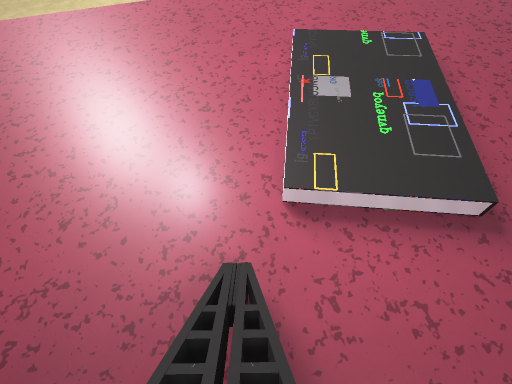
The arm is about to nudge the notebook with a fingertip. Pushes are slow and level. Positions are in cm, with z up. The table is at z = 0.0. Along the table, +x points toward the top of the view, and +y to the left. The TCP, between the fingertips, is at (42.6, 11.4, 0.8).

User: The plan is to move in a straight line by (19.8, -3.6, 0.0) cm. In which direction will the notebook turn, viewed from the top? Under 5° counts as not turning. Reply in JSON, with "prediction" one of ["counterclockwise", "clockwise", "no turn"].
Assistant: {"prediction": "no turn"}

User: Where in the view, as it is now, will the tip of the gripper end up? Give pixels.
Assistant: (291, 27)

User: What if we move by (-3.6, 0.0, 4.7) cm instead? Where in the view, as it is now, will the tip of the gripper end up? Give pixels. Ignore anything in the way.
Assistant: (213, 362)

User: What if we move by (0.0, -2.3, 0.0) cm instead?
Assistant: (293, 271)

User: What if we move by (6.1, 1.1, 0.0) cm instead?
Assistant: (220, 158)

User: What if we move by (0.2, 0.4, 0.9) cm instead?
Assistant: (225, 260)

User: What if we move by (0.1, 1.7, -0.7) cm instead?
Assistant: (200, 276)
